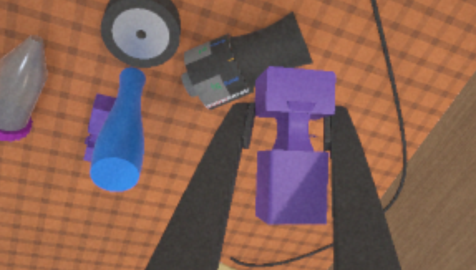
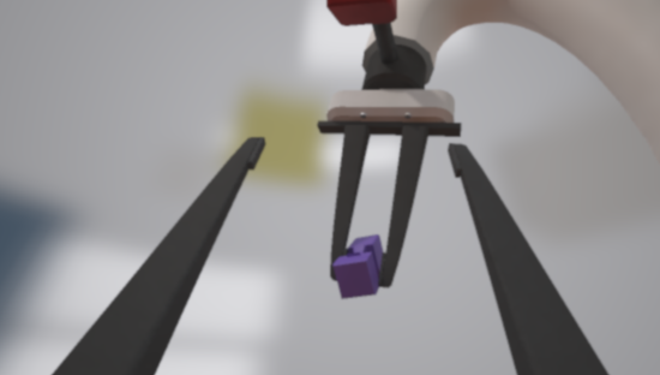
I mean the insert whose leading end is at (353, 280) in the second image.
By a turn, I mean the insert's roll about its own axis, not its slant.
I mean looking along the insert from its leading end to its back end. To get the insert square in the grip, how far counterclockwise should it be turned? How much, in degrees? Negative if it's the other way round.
-15
